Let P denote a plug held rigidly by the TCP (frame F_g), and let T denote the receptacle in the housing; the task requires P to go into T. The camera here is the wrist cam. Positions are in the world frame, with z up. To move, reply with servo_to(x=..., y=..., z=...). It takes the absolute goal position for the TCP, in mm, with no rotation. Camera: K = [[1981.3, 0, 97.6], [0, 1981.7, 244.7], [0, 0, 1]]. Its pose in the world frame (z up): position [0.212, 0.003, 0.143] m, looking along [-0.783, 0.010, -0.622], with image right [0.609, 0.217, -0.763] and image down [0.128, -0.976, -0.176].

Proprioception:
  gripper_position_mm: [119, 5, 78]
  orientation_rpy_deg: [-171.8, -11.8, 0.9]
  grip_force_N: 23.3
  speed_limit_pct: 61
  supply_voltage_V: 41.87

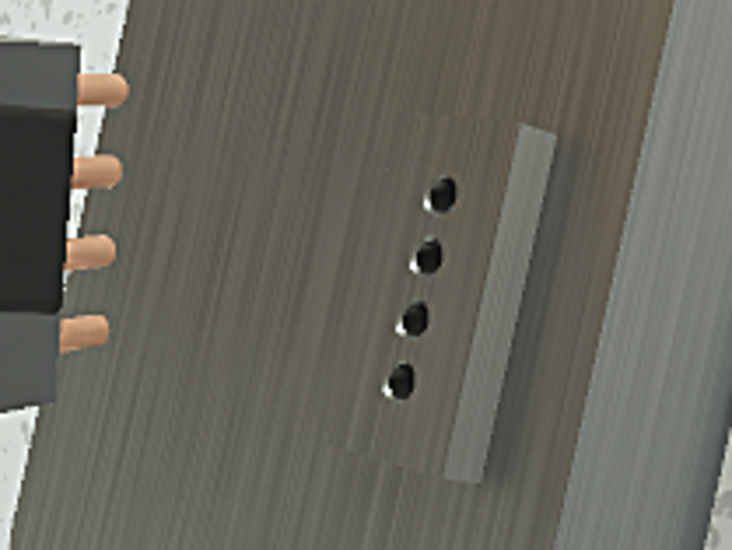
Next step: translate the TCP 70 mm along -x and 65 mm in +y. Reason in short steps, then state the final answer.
Now at [119, 5, 78]
Move by [-70, 65, 0]
x: 119 - 70 = 49
y: 5 + 65 = 70
z: 78 + 0 = 78
So: servo_to(x=49, y=70, z=78)
